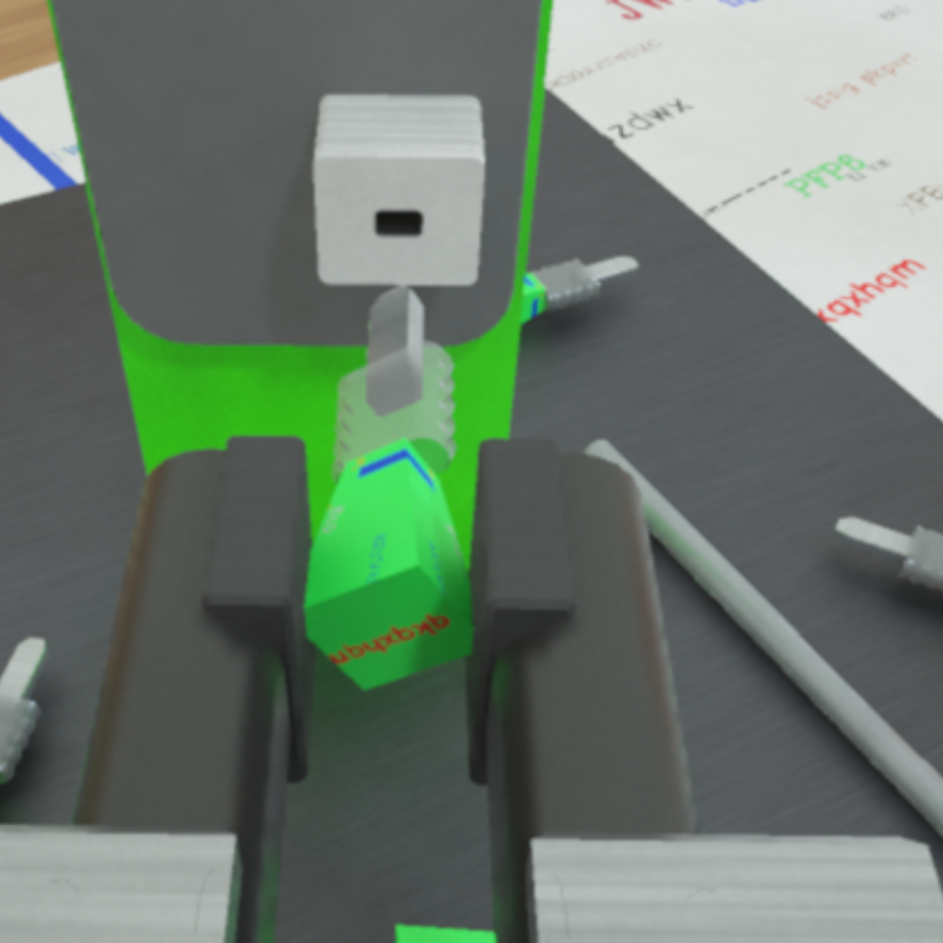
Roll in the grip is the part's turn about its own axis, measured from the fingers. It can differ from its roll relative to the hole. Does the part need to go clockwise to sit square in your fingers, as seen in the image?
Yes
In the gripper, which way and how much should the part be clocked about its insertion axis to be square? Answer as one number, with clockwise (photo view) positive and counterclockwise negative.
31.3°
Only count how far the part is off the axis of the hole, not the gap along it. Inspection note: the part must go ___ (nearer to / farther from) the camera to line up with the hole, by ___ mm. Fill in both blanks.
Farther from, 5.5 mm
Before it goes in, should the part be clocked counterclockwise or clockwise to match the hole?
clockwise
